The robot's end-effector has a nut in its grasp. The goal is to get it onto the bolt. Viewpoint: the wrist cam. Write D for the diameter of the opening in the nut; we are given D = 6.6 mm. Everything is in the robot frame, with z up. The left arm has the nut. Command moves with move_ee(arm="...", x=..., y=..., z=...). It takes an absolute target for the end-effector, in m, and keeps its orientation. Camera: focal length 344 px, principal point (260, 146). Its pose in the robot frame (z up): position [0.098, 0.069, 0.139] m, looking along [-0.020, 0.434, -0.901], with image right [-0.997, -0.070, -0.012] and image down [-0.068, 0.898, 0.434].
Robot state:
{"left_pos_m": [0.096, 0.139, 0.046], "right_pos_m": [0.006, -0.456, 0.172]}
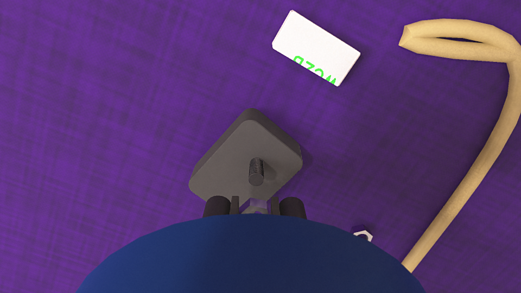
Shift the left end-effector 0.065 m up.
move_ee(arm="left", x=0.096, y=0.139, z=0.111)
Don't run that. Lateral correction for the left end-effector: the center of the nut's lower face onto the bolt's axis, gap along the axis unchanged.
move_ee(arm="left", x=0.096, y=0.136, z=0.046)
